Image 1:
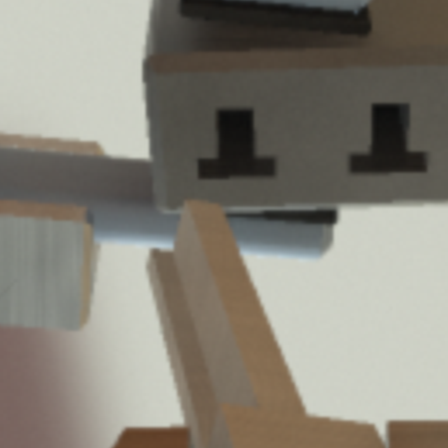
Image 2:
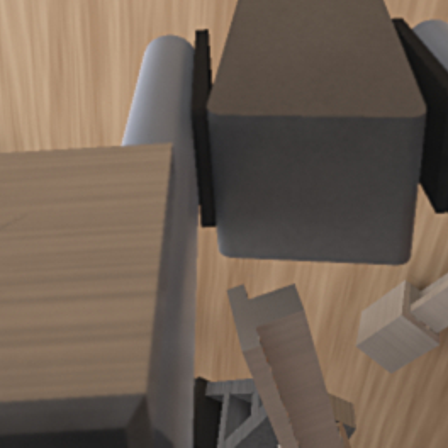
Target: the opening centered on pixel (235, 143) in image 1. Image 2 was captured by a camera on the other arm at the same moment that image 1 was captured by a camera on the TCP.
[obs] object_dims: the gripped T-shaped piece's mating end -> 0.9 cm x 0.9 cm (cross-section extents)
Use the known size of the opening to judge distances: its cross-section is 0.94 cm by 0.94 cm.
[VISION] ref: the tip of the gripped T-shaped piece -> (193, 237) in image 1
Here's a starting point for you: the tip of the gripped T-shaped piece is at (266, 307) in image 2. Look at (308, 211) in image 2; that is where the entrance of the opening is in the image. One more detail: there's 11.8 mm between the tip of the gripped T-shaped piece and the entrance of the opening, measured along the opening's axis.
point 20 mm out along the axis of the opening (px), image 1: (235, 235)
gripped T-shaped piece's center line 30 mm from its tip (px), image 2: (303, 417)
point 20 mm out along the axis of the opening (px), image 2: (307, 323)
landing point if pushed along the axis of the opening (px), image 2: (264, 237)
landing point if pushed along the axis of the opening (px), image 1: (196, 184)
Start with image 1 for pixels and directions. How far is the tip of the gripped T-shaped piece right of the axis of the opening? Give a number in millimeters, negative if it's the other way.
-4.5
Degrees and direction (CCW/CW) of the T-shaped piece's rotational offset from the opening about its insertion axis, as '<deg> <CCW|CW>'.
18 CW
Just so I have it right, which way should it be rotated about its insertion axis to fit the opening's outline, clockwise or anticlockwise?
Anticlockwise
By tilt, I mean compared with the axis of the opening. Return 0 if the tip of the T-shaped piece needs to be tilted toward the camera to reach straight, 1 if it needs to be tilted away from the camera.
0
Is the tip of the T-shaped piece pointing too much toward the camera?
No
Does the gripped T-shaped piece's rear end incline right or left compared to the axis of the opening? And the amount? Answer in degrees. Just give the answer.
right, 9°
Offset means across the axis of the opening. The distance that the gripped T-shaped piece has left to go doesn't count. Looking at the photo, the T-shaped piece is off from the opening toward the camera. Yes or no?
No
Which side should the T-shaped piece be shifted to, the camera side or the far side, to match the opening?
The camera side, 5.8 mm.
